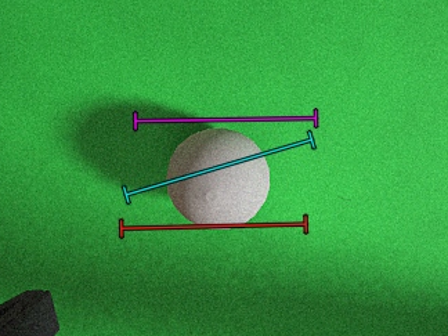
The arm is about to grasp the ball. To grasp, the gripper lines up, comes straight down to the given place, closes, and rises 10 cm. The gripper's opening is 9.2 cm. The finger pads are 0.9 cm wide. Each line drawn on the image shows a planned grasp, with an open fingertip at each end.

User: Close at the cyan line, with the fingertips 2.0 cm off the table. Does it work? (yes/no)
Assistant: yes
